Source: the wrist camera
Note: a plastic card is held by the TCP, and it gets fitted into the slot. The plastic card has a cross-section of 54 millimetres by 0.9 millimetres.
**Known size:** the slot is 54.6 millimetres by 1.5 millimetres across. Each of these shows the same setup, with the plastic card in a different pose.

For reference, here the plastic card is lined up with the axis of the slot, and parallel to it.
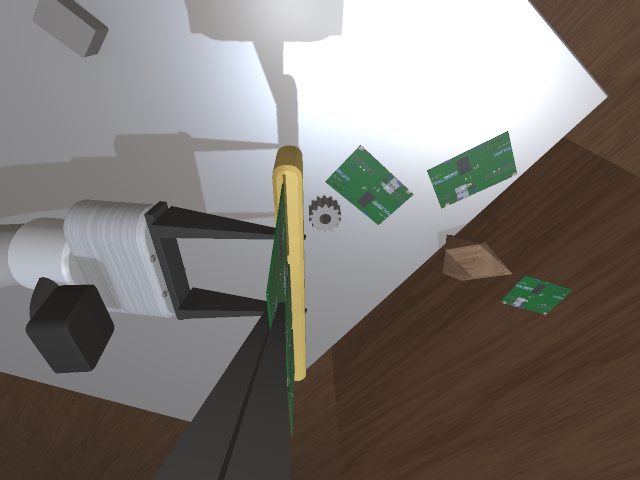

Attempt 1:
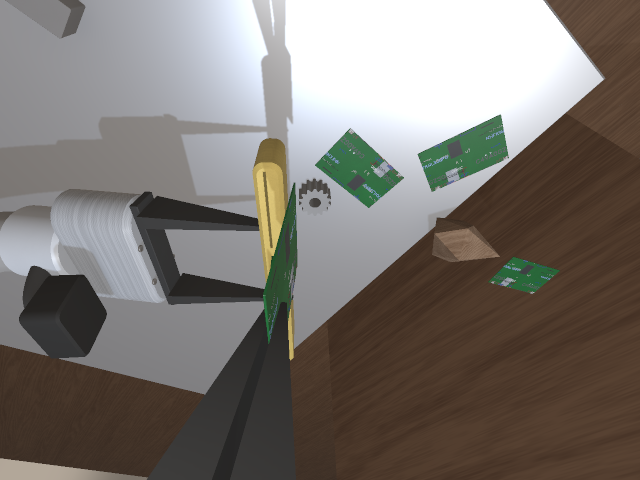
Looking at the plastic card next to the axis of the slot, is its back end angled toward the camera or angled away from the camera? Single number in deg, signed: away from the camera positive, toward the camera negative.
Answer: -4
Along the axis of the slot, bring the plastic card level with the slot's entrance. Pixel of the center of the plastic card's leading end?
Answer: (296, 211)
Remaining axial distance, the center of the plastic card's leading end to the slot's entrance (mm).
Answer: 16 mm

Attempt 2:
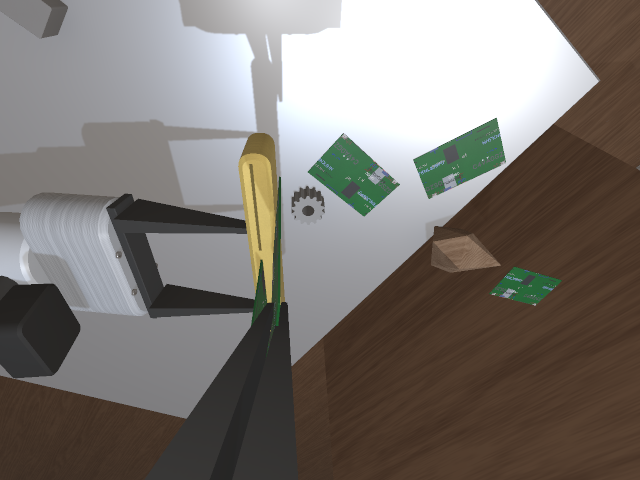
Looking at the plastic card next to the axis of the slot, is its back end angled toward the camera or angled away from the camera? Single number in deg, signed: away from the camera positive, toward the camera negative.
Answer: 3
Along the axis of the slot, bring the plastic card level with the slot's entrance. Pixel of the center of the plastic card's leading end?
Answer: (276, 217)
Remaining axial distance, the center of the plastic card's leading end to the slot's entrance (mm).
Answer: 3 mm

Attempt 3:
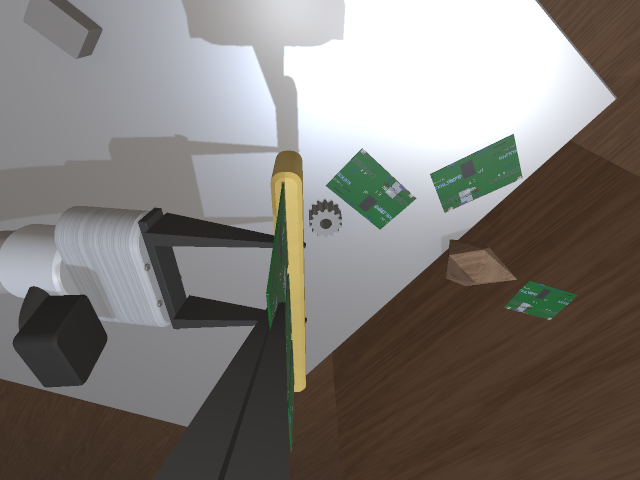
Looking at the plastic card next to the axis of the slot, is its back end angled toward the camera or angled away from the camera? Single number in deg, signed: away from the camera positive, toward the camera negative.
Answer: 0
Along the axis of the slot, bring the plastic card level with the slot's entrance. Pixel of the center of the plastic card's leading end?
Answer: (285, 227)
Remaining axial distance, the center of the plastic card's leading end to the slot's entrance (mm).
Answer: 1 mm

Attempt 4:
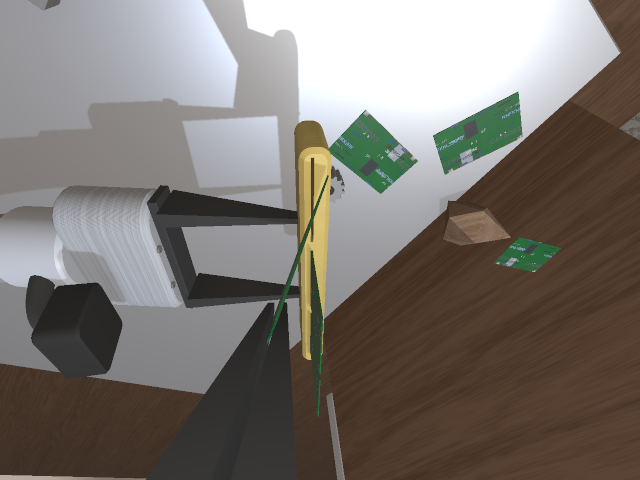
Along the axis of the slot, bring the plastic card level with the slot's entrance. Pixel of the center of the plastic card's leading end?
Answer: (312, 210)
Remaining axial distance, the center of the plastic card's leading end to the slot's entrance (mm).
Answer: 4 mm

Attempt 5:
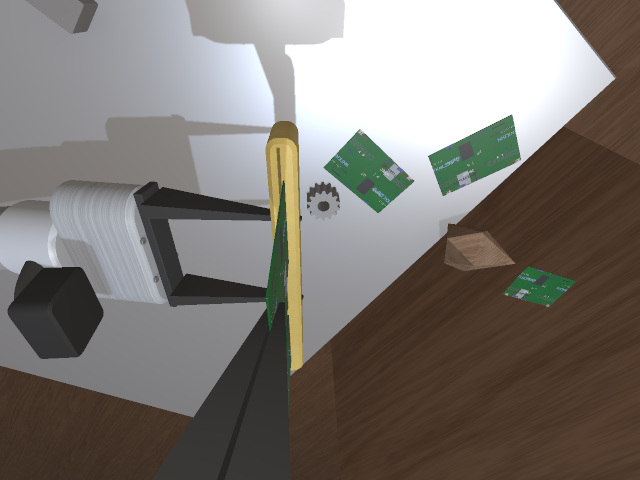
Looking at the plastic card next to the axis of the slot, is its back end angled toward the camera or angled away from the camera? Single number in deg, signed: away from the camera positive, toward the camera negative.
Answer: 2
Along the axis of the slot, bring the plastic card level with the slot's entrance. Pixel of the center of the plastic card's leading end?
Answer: (287, 216)
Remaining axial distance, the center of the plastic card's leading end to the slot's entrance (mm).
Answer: 10 mm

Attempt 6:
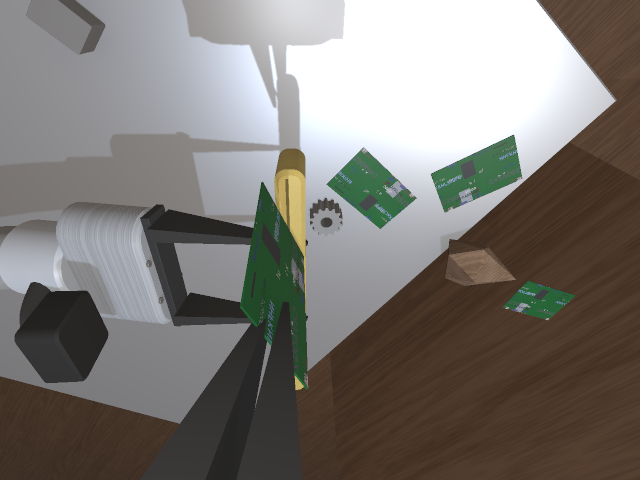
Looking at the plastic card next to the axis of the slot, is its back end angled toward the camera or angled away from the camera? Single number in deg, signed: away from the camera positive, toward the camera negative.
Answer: 3
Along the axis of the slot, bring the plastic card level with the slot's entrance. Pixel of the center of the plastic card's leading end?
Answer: (284, 219)
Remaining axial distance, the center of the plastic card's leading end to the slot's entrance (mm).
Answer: 2 mm

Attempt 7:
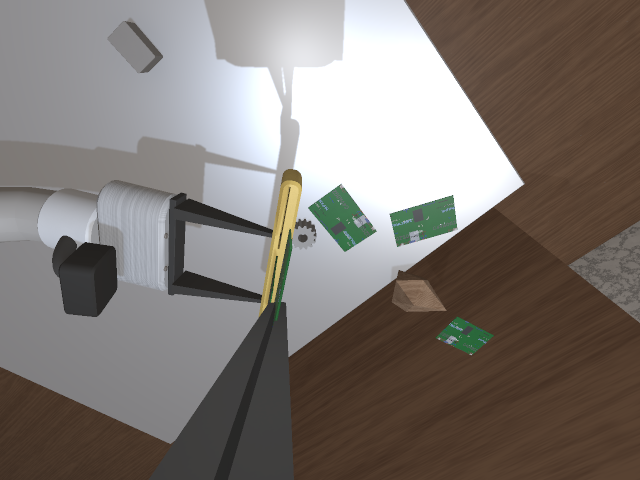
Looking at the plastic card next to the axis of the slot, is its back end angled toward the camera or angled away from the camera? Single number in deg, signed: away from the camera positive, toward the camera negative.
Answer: -20
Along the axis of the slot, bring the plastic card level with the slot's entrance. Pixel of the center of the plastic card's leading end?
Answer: (286, 221)
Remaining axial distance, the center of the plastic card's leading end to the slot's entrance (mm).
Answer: 78 mm
